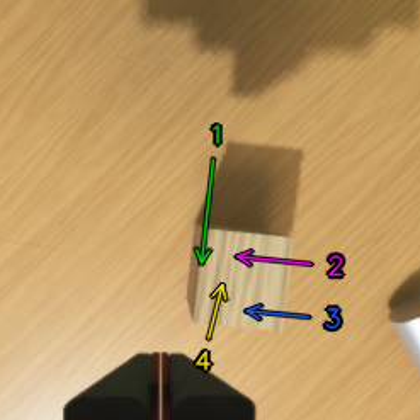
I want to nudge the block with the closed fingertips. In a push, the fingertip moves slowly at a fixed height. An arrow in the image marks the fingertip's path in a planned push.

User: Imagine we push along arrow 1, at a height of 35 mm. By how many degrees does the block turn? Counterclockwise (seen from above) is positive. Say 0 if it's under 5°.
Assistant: 41
